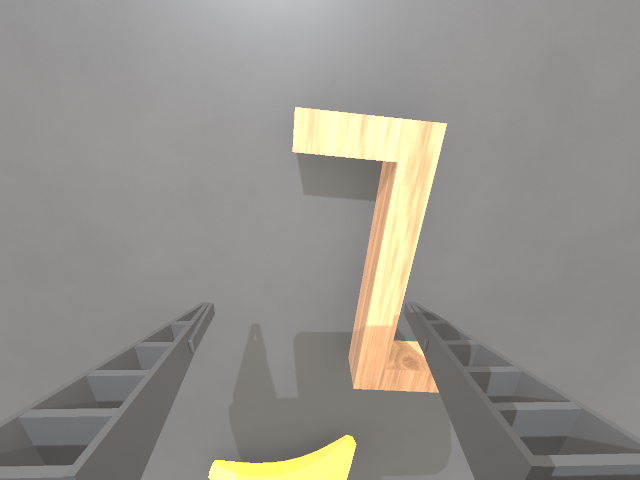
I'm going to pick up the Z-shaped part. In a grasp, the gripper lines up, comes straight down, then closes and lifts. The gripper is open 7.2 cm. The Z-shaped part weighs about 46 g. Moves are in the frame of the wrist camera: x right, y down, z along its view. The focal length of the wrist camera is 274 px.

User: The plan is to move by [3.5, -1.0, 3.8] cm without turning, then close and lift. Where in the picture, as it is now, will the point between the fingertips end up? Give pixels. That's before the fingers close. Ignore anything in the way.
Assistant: [380, 270]

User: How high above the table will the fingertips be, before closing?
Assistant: 0.7 cm

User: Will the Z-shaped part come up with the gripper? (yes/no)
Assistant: yes
